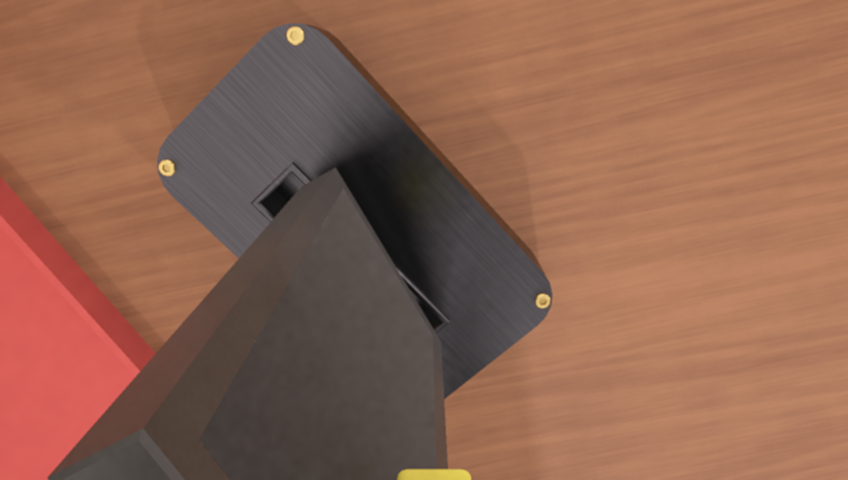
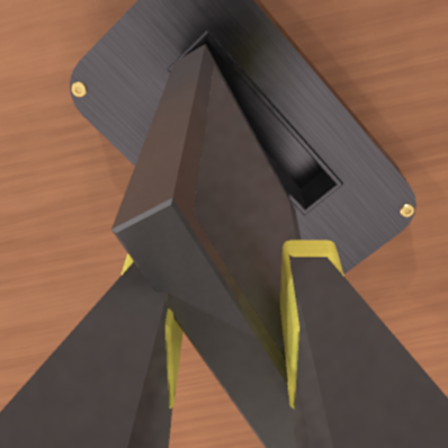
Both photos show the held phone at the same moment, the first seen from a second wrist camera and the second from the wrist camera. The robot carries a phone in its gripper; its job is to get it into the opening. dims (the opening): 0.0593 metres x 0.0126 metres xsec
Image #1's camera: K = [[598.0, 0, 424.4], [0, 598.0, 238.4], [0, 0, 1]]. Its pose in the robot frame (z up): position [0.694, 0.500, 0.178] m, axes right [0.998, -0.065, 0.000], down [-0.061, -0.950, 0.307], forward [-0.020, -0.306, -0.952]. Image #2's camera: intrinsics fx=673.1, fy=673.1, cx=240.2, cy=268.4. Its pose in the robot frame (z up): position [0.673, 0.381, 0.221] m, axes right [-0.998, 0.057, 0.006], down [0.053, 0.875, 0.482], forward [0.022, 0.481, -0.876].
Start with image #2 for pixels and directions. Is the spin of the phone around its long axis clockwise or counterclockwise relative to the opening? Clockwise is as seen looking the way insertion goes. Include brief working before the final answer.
Across its leading end, its midline runs from (225, 145) to (251, 131)
Matched to the opening, that would run from (227, 148) to (249, 129)
So it's rolled about 14° clockwise
Answer: clockwise
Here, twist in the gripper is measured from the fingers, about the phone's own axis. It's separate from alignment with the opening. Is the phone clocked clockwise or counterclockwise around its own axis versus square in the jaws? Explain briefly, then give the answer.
Across its leading end, its midline runs from (225, 145) to (251, 131)
Square in the fingers, that would run from (223, 138) to (253, 138)
So it's rolled about 29° counterclockwise
Answer: counterclockwise
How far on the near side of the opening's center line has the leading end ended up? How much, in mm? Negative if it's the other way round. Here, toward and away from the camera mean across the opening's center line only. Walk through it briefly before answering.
Image #2: leading end at (238, 138), opening at (259, 129)
Image #1: leading end at (374, 266), opening at (353, 264)
Let g be the gap along the axis, d the offset away from image #2's camera, and s the offset to the right in image #2
s ≈ -6.5 mm
In image #2 it looks 1.9 mm out along the axis: 0.3 g + 0.95 d + 0.05 s = 1.9
In image #1 it looks -1.3 mm out along the axis: 0.37 g - 0.86 d + 0.36 s = -1.3
Solving: g = 4.8 mm, d = 0.8 mm
Answer: -0.8
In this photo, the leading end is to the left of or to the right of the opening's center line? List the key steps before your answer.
Leading end at (238, 138), opening at (259, 129)
Gap along the axis ≈ 4.8 mm
Pushed straight in, it lands at (238, 133)
Its miss has a component of 21.2 px left
Scale that way ≈ 3.29 px/mm
Offset = 21.2 / 3.29 = 6.4 mm
Answer: left
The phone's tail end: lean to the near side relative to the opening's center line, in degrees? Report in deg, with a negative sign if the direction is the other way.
0
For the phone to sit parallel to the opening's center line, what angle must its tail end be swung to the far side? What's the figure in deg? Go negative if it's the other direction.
0
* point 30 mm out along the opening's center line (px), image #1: (338, 310)
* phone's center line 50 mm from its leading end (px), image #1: (354, 358)
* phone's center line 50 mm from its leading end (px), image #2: (238, 205)
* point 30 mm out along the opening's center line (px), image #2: (262, 163)
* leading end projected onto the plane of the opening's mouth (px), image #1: (376, 260)
